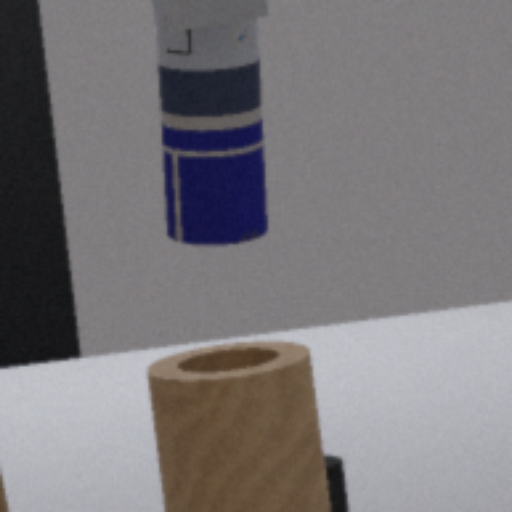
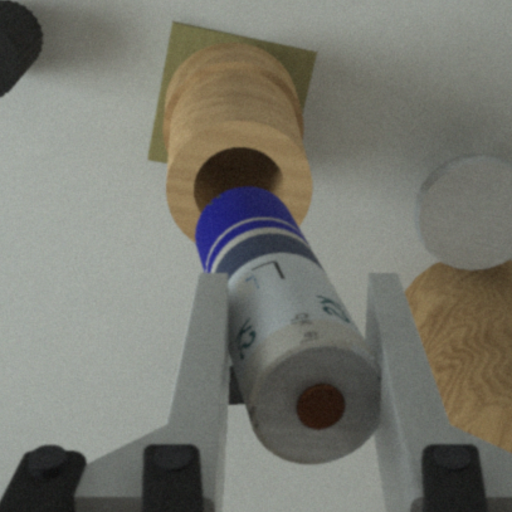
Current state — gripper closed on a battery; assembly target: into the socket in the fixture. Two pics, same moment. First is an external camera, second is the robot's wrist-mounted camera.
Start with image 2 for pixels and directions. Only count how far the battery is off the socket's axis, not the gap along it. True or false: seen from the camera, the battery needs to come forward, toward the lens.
False

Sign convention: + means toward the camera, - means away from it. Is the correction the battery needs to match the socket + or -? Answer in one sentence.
The correction is -.
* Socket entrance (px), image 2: (239, 190)
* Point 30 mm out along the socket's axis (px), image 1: (209, 217)
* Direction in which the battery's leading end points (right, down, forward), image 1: [0.06, 0.99, 0.13]

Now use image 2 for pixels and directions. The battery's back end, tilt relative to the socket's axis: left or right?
Right
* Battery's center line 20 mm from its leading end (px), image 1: (212, 139)
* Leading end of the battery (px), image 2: (244, 233)
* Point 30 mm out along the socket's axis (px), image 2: (245, 245)
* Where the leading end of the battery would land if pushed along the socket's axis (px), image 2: (239, 185)

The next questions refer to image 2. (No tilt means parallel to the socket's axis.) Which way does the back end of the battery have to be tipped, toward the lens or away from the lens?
Away from the lens
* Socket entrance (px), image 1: (228, 360)
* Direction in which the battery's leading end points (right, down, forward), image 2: [-0.17, -0.32, 0.93]
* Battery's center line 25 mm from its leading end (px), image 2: (265, 281)
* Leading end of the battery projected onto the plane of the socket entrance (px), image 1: (233, 359)
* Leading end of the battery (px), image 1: (217, 233)

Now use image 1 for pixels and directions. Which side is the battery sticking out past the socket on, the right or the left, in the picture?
right

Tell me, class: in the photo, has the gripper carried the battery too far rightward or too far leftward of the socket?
It has carried it too far rightward.
